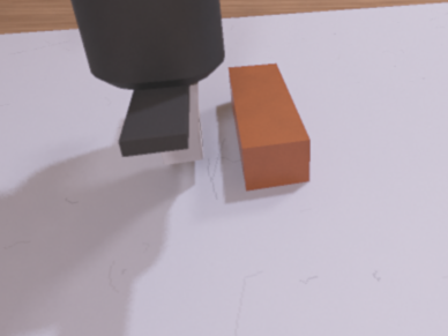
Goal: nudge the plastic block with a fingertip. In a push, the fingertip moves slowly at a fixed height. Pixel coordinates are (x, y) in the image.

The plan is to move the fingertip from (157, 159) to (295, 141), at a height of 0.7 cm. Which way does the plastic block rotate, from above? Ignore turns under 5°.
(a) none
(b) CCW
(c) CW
b
